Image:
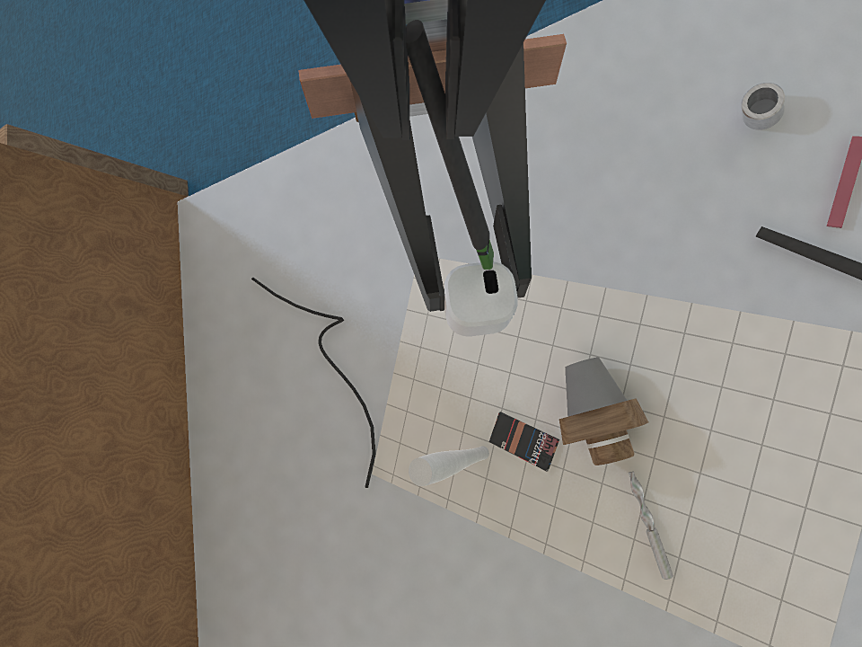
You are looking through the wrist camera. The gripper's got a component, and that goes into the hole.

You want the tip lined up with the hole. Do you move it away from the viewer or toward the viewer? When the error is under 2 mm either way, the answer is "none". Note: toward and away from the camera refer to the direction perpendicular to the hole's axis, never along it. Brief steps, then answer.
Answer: Tip at (488, 260), hole at (490, 281)
Gap along the axis ≈ 1.3 mm
Pushed straight in, it lands at (488, 262)
Its miss has a component of 18.0 px away from the viewer
Scale that way ≈ 2.77 px/mm
Offset = 18.0 / 2.77 = 6.5 mm
Final answer: toward

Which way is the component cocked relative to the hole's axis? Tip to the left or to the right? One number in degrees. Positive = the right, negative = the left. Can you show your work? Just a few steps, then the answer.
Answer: Tip at (488, 260)
50 mm back along its center line: (453, 154)
If it were straight, that would be at (507, 191)
The difference has a component of 63.6 px to the left
At about 3.86 px/mm, that's 63.6 / 3.86 = 16.5 mm
Its tail end leans asin(16.5 / 50) = 19° that way, so its tip points to the right
Final answer: 19

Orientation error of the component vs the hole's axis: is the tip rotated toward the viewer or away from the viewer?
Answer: toward

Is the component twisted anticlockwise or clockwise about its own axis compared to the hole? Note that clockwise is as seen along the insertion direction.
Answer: clockwise

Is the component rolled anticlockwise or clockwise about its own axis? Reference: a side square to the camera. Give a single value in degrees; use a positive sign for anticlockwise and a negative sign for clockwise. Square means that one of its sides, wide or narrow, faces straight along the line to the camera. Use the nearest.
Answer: -19

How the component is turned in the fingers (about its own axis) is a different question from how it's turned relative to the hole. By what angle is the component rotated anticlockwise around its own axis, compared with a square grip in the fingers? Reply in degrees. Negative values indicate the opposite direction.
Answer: -8
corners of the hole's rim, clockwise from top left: (482, 270), (495, 269), (499, 292), (486, 294)
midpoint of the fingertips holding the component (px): (427, 112)
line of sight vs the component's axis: 36°
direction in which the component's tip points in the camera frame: [0.27, 0.46, 0.84]
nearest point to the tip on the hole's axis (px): (491, 280)
